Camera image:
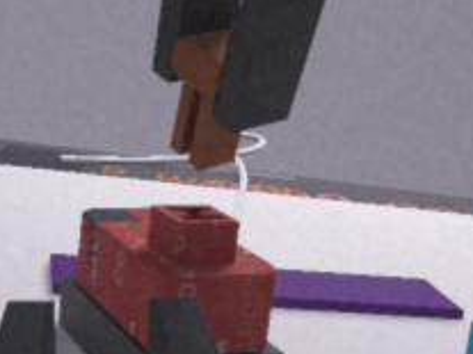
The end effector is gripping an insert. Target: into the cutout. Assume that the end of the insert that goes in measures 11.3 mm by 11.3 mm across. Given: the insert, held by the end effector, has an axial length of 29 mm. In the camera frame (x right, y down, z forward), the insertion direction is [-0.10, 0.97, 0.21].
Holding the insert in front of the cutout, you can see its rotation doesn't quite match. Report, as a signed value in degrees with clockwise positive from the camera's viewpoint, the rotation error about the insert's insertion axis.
-13.3 degrees
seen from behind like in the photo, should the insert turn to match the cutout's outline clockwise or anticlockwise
clockwise
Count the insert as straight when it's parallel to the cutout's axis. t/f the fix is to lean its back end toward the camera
false
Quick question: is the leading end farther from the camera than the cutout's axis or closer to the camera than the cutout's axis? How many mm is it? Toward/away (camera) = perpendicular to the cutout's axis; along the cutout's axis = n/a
Hard to tell from this view: probably between 5.0 mm closer and 5.0 mm farther. I'd look again from closer, or from another side.
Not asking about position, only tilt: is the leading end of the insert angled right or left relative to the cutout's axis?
Left
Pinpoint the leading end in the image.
(202, 154)
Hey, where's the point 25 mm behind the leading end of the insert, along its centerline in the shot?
(222, 63)
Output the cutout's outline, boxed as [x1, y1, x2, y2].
[163, 206, 226, 219]
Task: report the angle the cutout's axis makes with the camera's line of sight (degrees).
75.9°
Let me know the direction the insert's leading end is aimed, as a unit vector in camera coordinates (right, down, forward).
[-0.13, 0.83, 0.55]
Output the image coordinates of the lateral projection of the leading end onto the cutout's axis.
(202, 154)
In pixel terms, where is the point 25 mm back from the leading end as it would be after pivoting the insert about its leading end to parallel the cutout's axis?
(214, 51)
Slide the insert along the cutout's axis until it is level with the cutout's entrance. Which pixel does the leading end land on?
(194, 212)
